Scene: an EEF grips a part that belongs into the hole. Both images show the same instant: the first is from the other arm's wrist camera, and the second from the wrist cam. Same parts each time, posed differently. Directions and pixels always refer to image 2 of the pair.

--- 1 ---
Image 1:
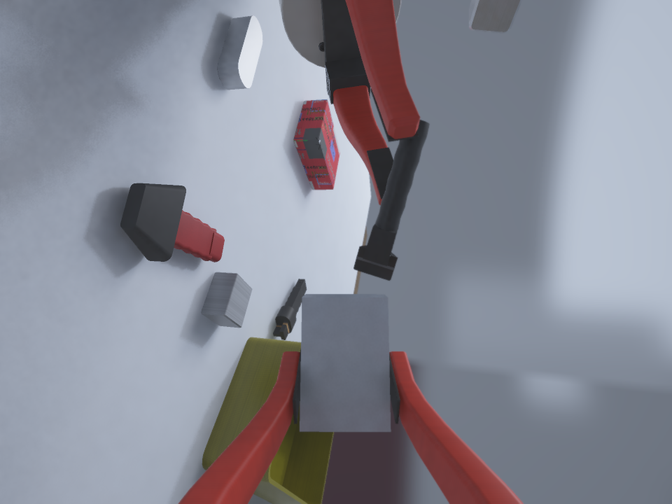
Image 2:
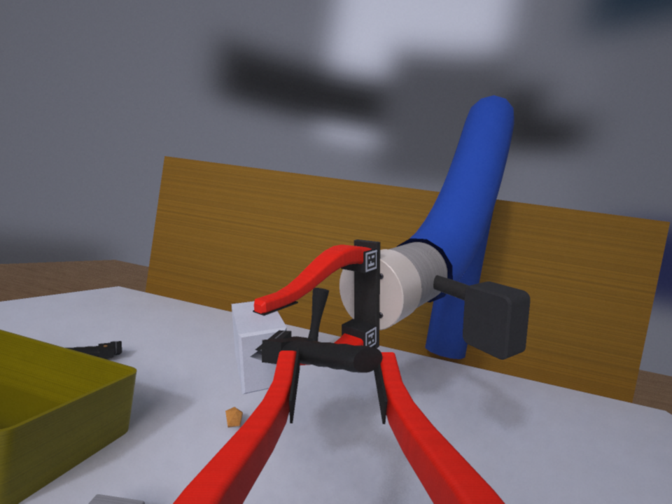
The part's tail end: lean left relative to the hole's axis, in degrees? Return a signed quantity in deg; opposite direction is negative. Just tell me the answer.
-30
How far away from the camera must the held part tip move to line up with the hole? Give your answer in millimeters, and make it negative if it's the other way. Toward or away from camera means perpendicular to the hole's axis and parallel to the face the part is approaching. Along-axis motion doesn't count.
8
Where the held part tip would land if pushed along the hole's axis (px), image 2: (267, 339)
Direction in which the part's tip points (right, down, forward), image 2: [-0.72, 0.12, 0.68]

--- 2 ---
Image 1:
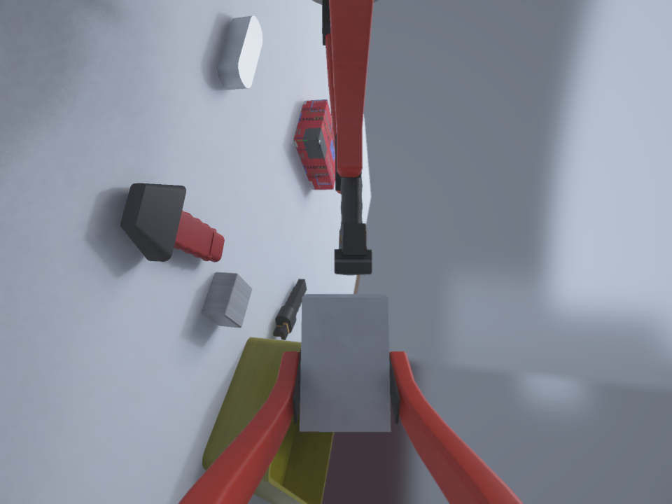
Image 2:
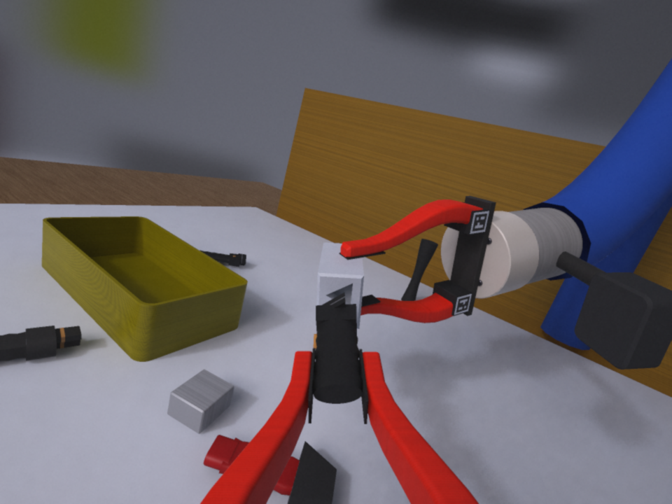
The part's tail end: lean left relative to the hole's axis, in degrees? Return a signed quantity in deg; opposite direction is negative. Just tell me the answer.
-2
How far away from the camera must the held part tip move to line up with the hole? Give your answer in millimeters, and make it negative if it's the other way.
-1
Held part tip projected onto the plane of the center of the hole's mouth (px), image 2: (336, 297)
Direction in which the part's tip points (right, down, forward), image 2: [-0.01, -0.36, 0.93]

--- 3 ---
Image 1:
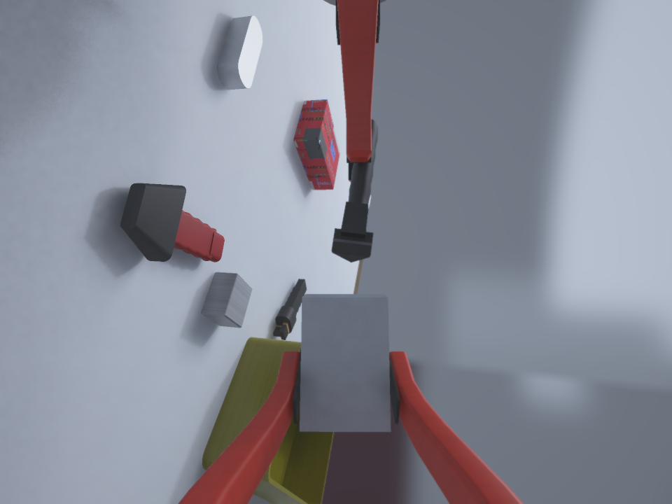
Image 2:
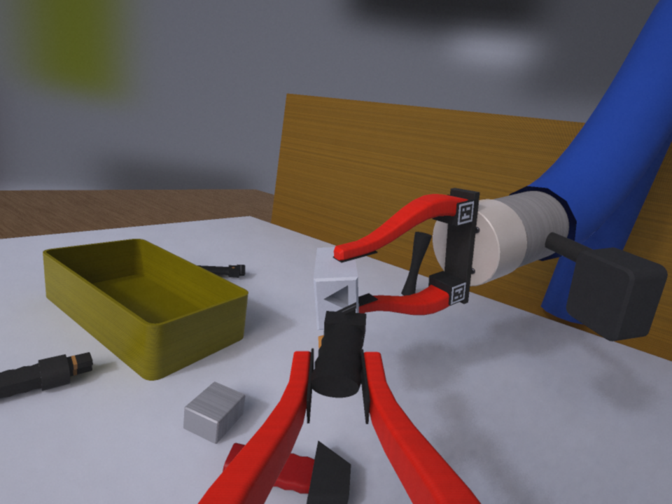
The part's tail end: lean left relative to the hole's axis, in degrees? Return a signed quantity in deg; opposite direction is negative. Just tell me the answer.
6
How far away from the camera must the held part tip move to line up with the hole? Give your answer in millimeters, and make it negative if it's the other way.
-2
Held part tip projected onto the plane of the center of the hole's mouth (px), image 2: (345, 300)
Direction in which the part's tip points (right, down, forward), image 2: [0.10, -0.23, 0.97]

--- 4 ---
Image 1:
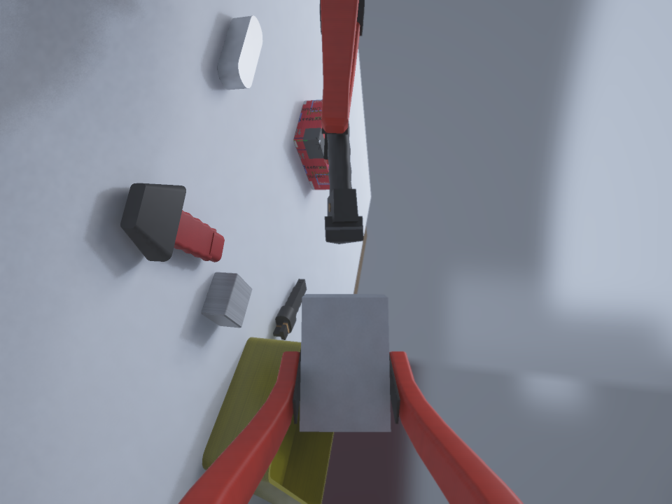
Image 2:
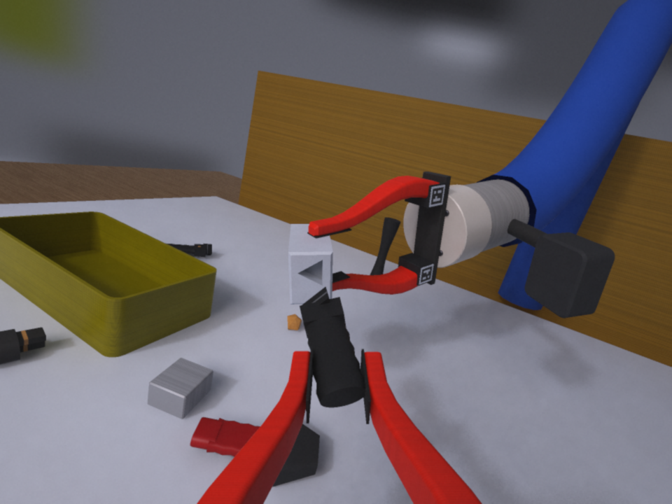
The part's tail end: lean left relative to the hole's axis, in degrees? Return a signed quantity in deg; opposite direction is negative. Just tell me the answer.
-5
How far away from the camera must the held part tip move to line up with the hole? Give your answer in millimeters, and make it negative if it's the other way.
-5
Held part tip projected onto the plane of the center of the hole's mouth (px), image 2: (317, 280)
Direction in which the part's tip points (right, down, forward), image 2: [-0.19, -0.43, 0.88]
